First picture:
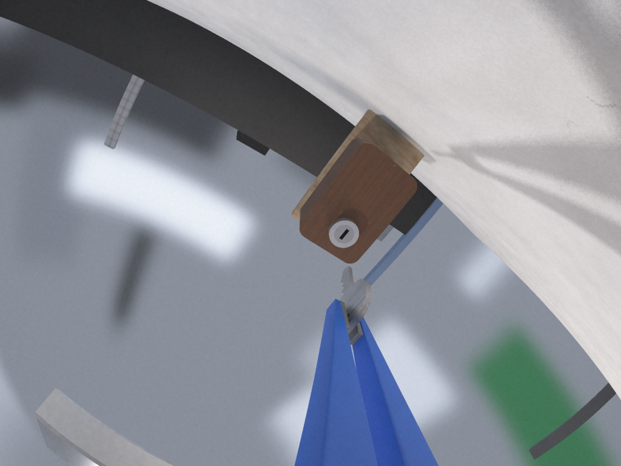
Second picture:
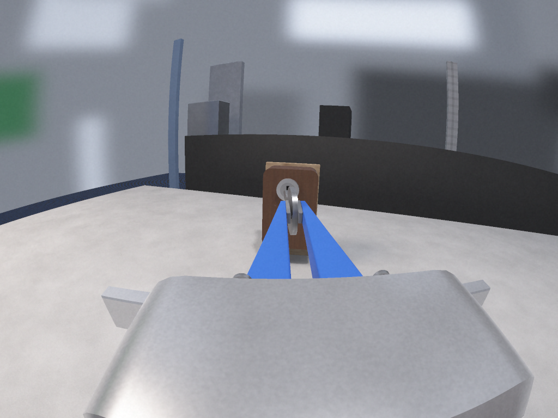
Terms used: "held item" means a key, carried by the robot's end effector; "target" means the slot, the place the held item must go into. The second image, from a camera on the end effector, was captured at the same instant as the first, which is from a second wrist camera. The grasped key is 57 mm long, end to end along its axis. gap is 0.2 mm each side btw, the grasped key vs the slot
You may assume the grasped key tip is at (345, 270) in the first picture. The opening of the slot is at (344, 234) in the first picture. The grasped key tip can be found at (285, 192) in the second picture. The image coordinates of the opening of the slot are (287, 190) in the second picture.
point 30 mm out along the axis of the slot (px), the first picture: (350, 255)
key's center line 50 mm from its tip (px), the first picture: (349, 317)
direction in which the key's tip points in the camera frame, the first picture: [0.09, -0.27, 0.96]
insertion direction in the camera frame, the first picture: [-0.02, -0.42, 0.91]
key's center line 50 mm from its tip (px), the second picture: (293, 214)
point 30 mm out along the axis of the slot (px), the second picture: (285, 197)
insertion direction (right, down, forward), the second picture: [0.10, -0.26, 0.96]
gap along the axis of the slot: 38.8 mm
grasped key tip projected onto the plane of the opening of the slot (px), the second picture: (288, 184)
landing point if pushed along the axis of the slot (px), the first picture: (338, 240)
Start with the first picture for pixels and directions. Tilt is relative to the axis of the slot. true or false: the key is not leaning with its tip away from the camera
false
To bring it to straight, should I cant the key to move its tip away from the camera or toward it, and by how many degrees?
Tip toward the camera, 10°
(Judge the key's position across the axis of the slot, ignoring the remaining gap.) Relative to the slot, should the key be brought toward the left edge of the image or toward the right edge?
It should be brought toward the right edge.
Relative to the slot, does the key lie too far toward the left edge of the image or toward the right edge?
It lies too far toward the left edge.
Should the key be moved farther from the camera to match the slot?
No
